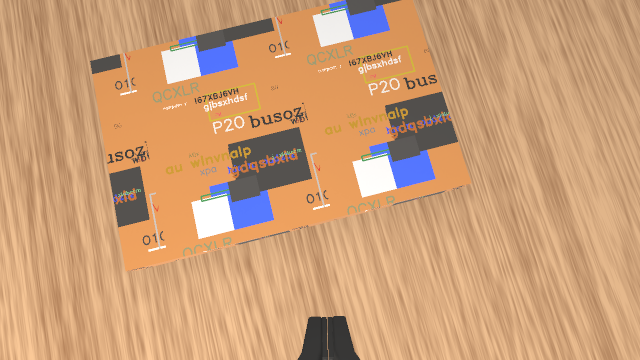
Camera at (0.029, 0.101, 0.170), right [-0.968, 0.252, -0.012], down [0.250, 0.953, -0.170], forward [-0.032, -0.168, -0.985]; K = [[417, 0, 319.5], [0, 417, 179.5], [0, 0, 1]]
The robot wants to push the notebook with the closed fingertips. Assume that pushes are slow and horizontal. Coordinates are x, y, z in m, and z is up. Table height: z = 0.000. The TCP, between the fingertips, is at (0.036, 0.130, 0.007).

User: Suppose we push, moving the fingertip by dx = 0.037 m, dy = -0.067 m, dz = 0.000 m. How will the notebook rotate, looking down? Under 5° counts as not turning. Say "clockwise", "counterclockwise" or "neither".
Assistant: clockwise

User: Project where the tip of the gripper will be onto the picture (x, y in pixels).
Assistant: (193, 187)

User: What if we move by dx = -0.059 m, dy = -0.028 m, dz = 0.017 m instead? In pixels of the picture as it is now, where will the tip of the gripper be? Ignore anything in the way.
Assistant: (470, 217)
